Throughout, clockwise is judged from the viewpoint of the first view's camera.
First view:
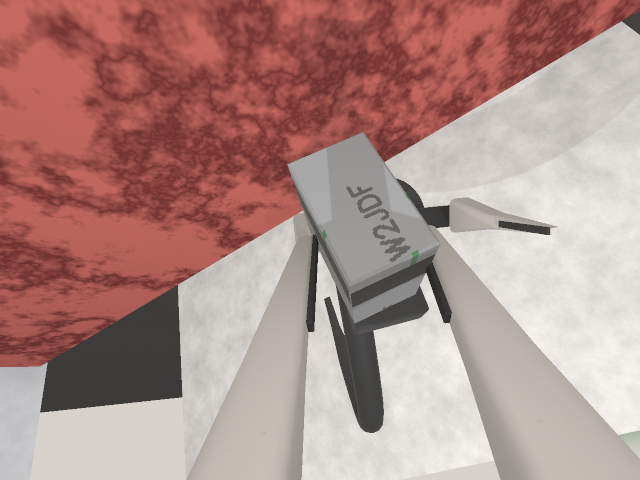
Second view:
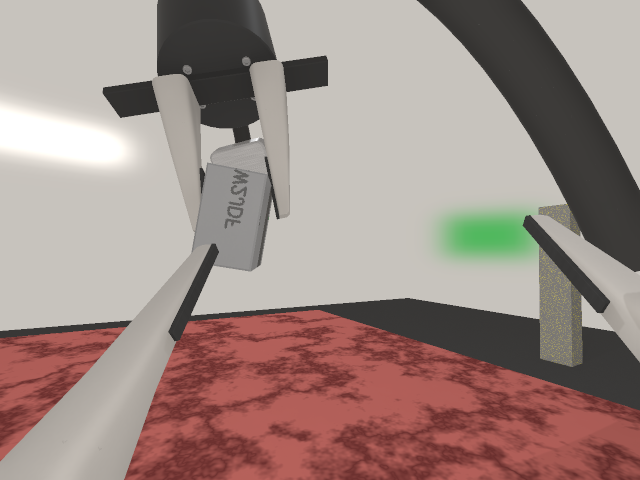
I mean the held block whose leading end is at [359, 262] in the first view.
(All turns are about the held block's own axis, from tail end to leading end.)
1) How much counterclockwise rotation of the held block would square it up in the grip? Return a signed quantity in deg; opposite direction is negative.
-22
